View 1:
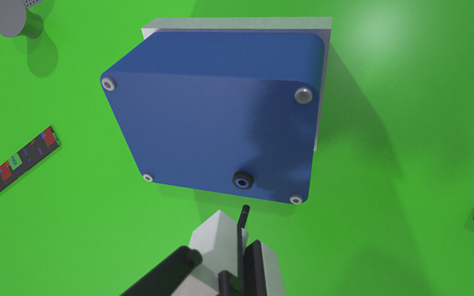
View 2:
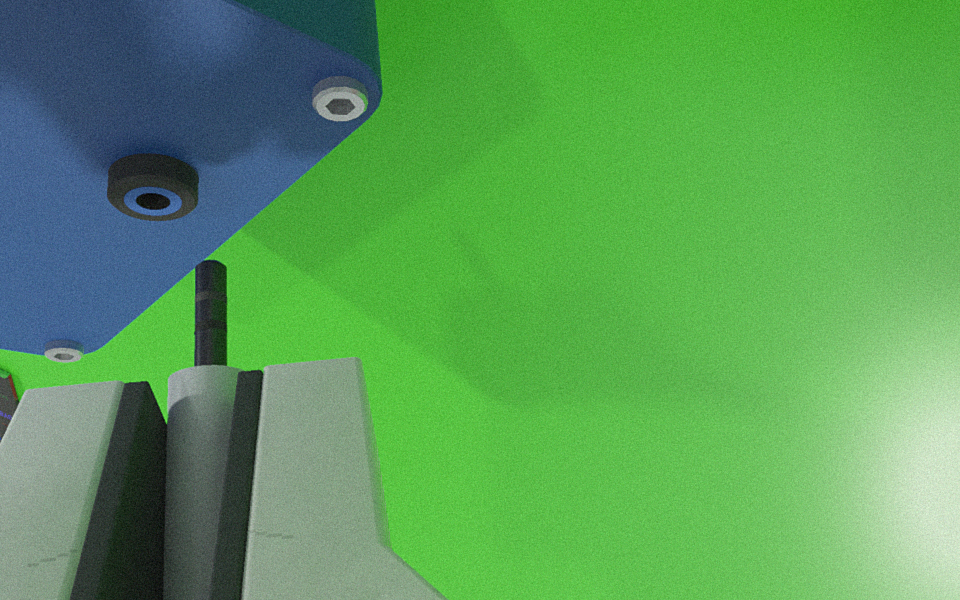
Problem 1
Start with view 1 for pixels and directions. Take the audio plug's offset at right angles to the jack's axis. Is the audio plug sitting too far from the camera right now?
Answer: Yes
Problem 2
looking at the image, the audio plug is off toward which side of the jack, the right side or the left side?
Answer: the right side
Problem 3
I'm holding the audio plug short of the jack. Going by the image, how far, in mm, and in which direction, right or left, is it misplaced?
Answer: 5.4 mm, right
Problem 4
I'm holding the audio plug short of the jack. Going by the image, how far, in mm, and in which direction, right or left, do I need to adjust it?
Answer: 5.4 mm, left
